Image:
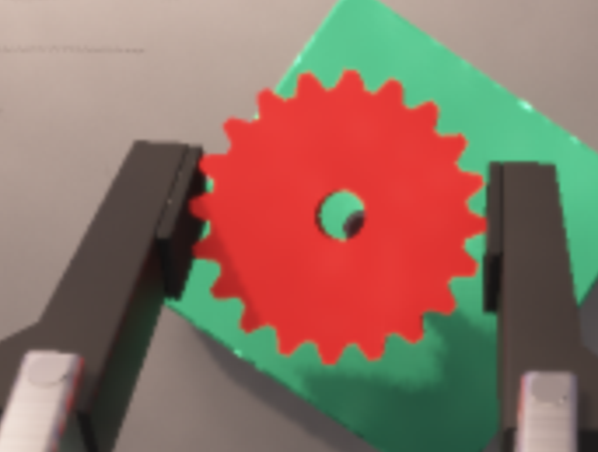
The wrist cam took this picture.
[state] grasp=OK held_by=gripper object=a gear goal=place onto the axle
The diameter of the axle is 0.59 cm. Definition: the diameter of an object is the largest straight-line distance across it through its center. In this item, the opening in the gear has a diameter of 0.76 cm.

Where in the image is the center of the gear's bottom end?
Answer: (345, 215)
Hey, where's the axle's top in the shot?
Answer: (361, 228)
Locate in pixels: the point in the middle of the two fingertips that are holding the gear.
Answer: (348, 184)
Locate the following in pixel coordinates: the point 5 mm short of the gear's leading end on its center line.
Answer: (341, 215)
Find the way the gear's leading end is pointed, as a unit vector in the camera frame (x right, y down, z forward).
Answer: [-0.07, 0.04, 1.00]
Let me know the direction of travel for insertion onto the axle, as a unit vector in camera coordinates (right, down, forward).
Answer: [-0.07, 0.04, 1.00]
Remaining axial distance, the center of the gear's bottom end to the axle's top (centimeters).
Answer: Hard to tell from nearly end-on: roughly 0 to 1.3 cm. A side view would help.
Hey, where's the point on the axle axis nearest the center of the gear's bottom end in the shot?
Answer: (359, 228)
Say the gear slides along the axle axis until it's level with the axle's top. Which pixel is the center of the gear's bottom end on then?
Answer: (346, 215)
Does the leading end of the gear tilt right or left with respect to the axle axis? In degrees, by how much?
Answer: 0°
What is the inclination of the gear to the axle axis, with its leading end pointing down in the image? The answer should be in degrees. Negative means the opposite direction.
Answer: 0
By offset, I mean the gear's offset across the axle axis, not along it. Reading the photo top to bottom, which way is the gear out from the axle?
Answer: Toward the top
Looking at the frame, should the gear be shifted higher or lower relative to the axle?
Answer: Lower
